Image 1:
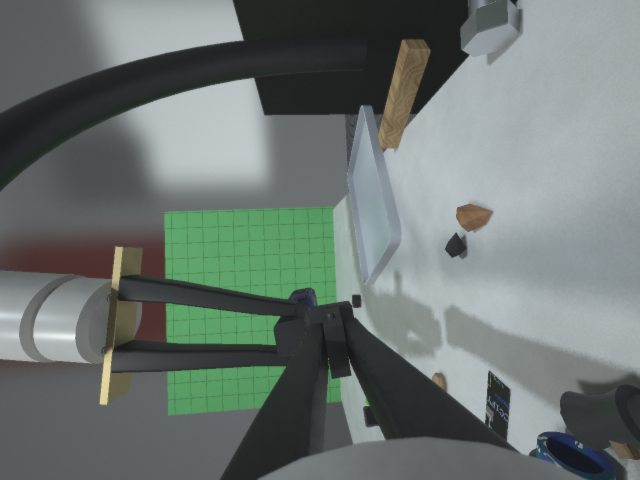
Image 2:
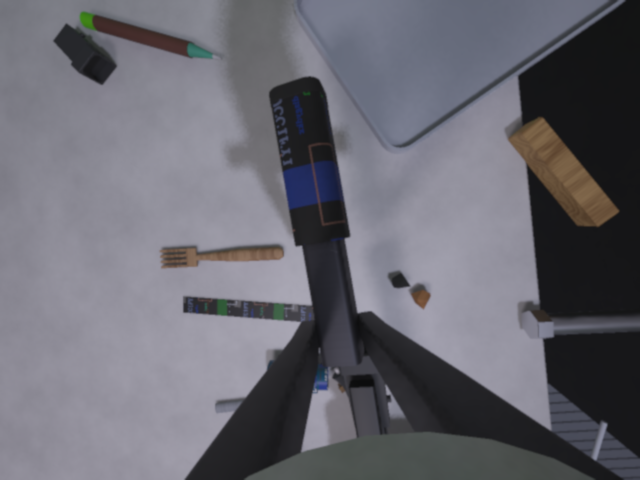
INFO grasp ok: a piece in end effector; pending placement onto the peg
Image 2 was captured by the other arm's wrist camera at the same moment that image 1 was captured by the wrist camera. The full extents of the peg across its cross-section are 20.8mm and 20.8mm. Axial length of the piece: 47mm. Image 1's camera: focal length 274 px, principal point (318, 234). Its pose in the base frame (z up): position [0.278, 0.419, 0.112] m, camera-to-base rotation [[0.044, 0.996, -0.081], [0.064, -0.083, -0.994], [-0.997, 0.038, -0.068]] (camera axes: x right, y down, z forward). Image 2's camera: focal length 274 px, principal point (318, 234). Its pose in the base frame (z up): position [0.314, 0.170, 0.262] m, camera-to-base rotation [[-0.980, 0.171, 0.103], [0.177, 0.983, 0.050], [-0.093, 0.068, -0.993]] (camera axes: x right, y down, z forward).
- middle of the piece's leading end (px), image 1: (332, 324)
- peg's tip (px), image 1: (291, 337)
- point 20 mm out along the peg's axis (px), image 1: (288, 348)
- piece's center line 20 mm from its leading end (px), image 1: (334, 334)
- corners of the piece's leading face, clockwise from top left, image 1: (308, 307), (349, 300), (356, 342), (314, 349)
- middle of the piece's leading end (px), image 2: (359, 347)
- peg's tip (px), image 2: (343, 356)
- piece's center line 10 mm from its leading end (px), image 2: (362, 363)
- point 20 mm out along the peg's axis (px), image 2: (350, 394)
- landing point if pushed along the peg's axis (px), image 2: (357, 337)
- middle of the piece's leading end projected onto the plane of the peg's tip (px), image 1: (331, 322)

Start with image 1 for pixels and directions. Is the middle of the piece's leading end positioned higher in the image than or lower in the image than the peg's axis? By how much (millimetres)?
9.4 mm higher

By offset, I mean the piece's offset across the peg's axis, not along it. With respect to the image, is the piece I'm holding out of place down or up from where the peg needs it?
up

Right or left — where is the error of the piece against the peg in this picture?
Right

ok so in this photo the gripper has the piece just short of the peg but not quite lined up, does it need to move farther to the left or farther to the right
farther to the left

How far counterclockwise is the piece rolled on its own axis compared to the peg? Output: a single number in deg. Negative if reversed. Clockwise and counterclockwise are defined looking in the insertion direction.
-1.6

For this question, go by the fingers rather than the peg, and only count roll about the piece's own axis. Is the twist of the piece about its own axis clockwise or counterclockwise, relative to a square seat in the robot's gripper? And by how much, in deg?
0.0°
